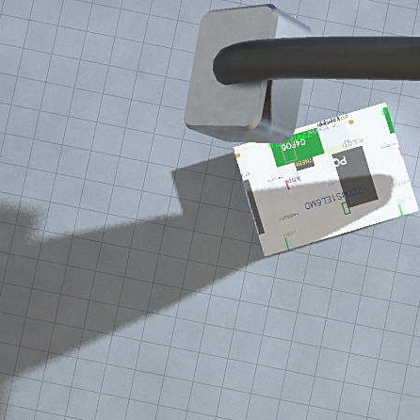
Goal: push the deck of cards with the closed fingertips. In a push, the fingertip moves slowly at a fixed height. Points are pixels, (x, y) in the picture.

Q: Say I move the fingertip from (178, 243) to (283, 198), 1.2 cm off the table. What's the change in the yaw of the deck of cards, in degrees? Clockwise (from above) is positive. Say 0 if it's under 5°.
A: 0
